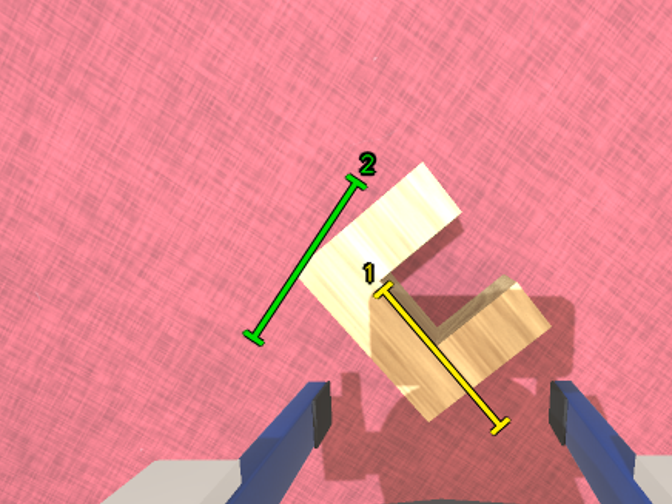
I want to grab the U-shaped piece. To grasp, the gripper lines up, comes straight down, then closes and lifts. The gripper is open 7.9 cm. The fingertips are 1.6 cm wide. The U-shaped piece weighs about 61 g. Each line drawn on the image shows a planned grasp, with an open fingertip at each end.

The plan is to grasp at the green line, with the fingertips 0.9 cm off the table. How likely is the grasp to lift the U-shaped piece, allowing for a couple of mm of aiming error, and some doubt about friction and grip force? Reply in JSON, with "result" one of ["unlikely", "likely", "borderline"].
{"result": "unlikely"}
